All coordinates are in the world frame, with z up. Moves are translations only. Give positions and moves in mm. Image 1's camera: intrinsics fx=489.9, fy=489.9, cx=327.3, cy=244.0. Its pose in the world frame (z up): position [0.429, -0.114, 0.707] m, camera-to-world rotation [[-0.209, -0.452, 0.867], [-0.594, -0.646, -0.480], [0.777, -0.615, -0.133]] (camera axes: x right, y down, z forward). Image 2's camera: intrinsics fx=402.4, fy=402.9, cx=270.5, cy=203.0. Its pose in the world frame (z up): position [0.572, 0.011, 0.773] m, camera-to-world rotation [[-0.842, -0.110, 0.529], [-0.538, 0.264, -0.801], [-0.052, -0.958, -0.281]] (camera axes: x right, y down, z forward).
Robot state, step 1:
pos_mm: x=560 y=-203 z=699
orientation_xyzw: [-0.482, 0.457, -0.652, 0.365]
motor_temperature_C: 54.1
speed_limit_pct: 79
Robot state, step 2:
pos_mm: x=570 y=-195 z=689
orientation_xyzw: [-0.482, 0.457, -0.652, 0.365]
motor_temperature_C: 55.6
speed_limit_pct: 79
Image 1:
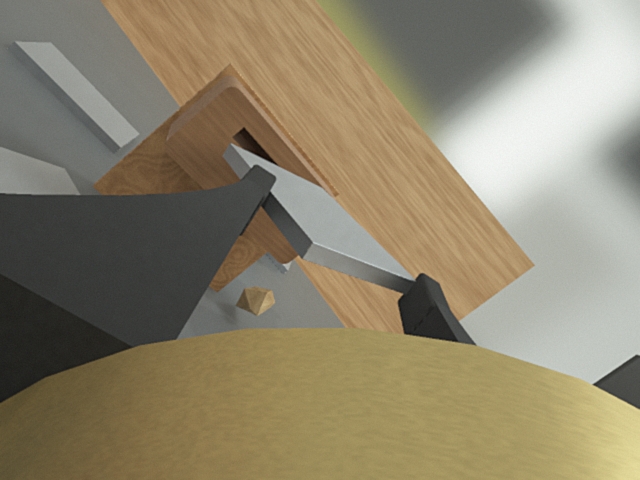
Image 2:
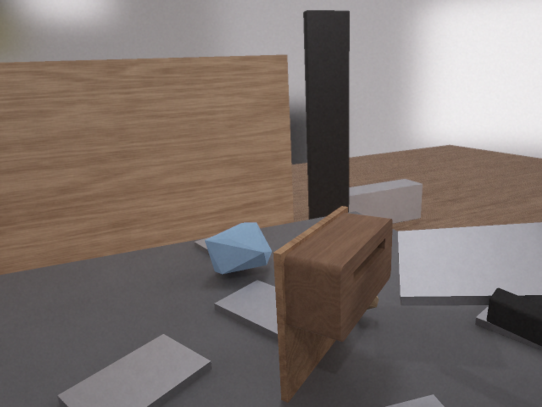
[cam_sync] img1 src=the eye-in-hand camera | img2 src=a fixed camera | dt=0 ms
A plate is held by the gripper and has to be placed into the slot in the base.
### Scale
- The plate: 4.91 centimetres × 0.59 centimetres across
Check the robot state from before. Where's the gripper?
x=570 y=-195 z=689
